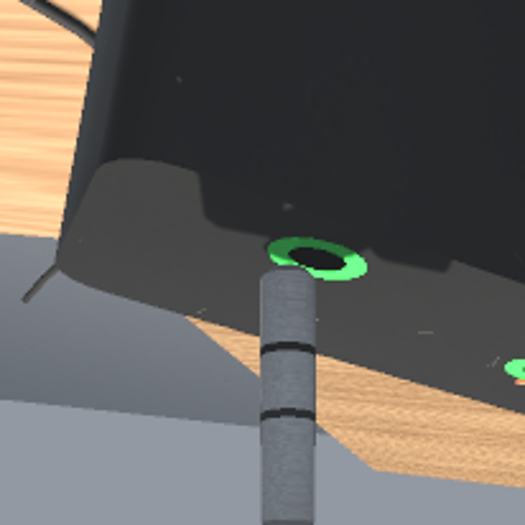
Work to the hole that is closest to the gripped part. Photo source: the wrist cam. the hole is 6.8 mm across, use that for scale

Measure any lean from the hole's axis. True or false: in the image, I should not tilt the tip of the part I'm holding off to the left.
True

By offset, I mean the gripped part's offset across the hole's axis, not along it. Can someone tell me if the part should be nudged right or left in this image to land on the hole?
It should be nudged right.

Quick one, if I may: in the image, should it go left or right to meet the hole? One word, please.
right

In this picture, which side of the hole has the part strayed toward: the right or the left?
It has strayed toward the left.
